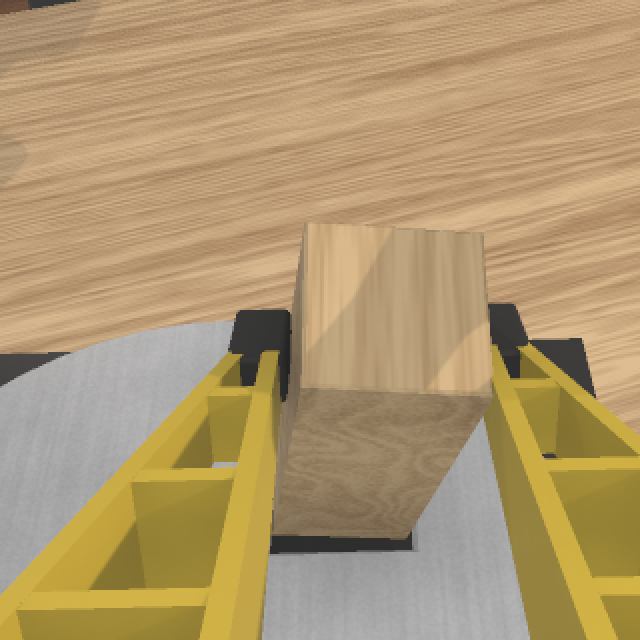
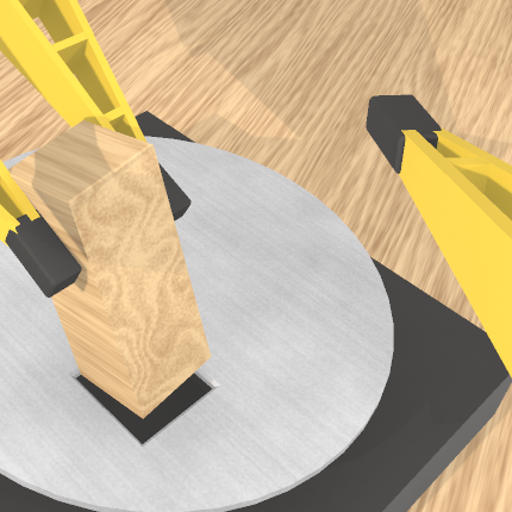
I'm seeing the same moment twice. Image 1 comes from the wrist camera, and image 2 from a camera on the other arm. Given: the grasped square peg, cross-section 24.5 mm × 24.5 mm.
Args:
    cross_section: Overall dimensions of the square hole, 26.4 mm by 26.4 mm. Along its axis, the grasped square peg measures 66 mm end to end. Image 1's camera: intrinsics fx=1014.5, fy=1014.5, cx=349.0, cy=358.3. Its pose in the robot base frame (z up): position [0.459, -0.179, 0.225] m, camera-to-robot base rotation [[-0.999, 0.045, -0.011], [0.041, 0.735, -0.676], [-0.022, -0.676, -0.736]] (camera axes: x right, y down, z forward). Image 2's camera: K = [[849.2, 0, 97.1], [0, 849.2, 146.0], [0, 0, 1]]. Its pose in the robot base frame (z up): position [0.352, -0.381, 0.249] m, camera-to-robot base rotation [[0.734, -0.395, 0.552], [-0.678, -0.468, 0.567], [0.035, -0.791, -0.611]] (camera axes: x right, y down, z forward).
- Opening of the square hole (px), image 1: [340, 489]
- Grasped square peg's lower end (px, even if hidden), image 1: [339, 473]
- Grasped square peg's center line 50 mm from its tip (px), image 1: [379, 357]
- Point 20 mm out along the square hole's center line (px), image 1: [337, 424]
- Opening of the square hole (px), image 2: [144, 379]
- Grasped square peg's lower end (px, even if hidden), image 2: [145, 367]
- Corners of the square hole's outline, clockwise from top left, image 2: [73, 374], [145, 324], [215, 384], [142, 442]
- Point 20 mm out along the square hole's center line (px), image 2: [149, 329]
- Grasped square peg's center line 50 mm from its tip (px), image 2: [95, 214]
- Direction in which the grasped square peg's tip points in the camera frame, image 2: [0.26, 0.83, 0.49]
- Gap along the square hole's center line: 5.2 mm
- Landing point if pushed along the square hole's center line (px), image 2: [144, 379]
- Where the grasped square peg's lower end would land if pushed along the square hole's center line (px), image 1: [340, 489]
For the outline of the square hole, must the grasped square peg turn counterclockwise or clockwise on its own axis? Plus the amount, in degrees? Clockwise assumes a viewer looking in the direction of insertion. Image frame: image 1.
0°
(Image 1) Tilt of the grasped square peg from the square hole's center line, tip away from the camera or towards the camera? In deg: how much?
Away, 17°
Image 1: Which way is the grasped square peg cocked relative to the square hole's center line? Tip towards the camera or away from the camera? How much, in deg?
Away, 17°
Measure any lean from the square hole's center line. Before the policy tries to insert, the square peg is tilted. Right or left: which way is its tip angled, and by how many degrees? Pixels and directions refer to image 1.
Left, 7 degrees
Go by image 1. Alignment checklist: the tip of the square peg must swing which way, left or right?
right
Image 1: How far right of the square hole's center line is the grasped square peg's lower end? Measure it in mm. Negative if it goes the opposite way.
0.0
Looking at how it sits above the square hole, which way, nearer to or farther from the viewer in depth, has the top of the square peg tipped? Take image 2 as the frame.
Away from the viewer
